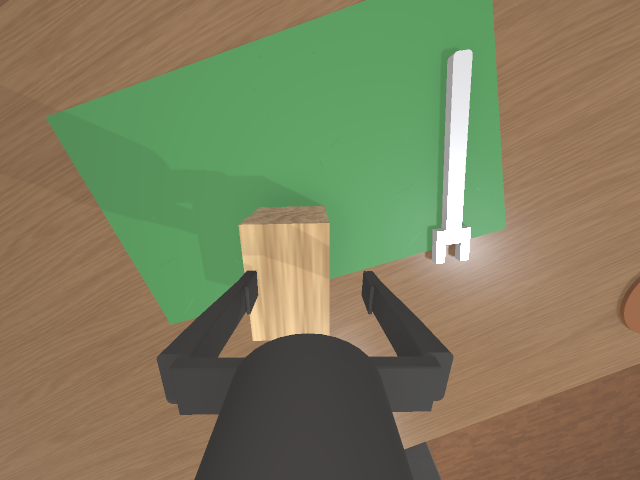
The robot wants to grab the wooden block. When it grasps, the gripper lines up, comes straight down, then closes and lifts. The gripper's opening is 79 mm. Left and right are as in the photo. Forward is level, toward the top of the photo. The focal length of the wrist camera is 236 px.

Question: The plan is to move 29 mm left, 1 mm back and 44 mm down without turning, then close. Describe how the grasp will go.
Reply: A finger hits the wooden block on the way in.

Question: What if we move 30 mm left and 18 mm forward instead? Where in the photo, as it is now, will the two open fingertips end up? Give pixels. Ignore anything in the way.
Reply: (213, 261) and (322, 262)

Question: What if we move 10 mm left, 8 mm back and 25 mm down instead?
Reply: (253, 276) and (344, 277)

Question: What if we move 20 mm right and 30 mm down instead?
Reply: (288, 266) and (378, 266)
